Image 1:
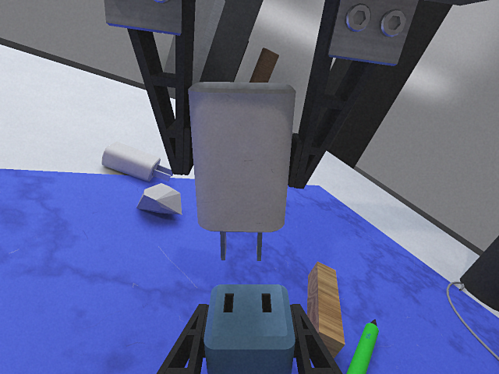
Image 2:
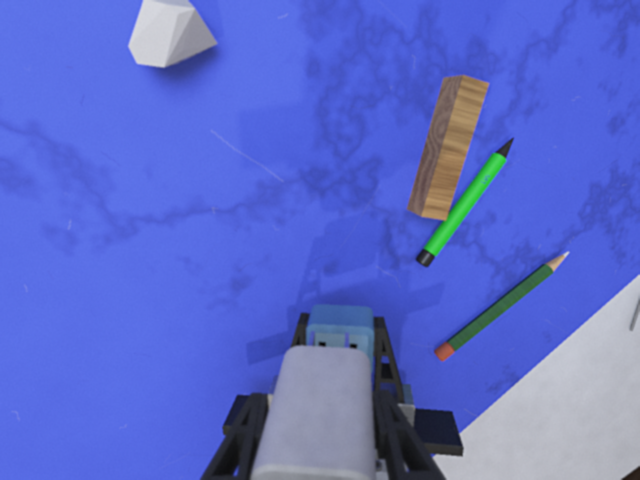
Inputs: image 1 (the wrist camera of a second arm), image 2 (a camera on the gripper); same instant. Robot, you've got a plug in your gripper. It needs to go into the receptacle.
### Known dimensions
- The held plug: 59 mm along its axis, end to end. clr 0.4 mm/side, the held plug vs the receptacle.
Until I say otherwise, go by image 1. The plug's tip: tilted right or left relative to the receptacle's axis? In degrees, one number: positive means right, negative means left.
-1

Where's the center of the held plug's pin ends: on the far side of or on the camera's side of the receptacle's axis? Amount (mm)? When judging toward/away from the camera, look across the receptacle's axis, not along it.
far side, 12.9 mm

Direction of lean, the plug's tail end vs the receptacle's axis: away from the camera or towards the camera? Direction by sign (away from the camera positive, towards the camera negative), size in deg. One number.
0

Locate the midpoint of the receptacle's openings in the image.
(247, 302)

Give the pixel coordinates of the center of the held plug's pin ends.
(241, 255)

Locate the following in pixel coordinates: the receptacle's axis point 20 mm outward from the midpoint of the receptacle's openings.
(247, 255)

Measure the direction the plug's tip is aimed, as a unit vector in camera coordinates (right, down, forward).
[-0.02, 0.90, 0.43]

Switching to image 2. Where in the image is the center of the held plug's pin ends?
(330, 338)

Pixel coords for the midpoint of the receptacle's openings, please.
(337, 350)

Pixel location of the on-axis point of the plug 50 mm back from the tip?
(316, 463)

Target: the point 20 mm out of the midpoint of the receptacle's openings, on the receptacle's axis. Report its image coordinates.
(334, 386)

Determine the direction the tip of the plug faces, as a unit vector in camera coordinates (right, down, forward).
[0.09, -0.37, 0.93]

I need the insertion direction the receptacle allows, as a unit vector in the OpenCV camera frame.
[0.11, -0.37, 0.92]

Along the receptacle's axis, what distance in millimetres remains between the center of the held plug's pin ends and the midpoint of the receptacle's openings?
9.2 mm

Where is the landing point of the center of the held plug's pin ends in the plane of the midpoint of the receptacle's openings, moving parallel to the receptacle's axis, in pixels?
(332, 323)

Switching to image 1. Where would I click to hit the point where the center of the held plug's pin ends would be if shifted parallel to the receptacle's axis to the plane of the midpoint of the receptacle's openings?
(241, 275)
